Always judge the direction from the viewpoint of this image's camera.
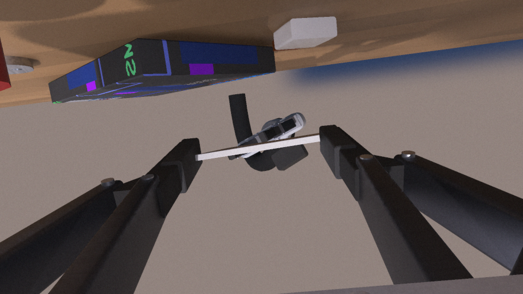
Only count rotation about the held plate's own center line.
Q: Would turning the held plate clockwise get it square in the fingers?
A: Yes
